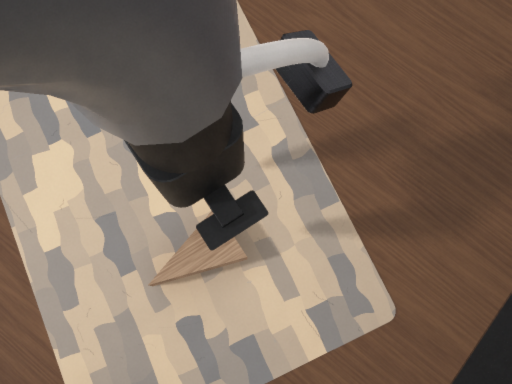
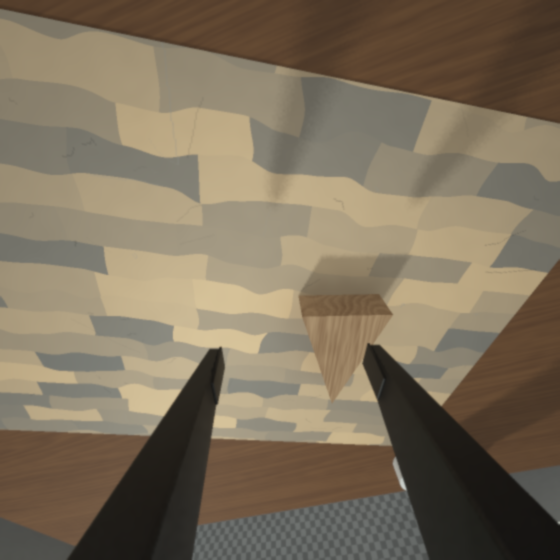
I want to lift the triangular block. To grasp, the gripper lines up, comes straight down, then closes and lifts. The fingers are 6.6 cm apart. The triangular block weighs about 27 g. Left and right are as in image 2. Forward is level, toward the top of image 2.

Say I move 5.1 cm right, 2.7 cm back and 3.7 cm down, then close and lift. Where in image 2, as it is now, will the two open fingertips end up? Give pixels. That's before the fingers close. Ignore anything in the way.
(316, 338) and (415, 336)

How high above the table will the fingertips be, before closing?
1.1 cm

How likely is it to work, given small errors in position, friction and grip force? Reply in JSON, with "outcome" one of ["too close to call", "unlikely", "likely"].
{"outcome": "unlikely"}
